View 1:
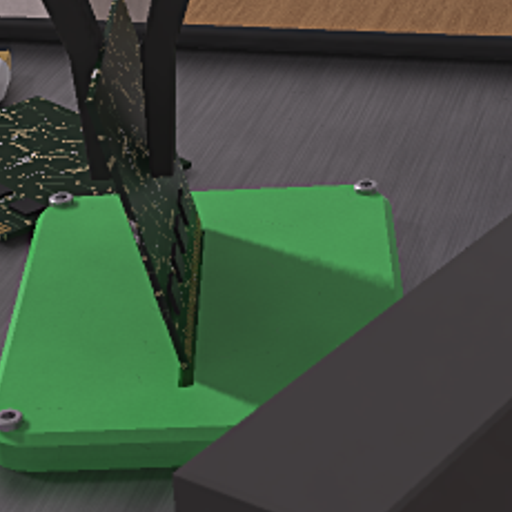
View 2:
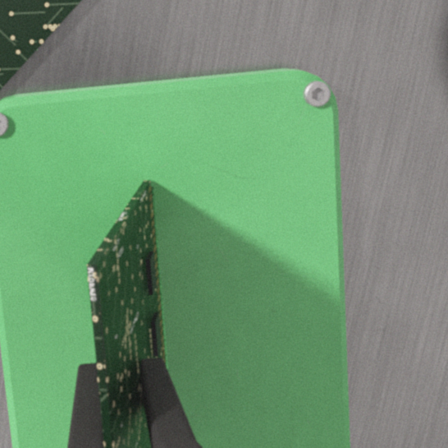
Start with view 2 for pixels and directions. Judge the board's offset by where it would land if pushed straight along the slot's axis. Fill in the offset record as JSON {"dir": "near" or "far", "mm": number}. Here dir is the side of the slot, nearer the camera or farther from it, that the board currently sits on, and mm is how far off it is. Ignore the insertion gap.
{"dir": "near", "mm": 2.5}

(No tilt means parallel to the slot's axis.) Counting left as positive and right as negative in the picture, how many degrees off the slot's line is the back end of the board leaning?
14°
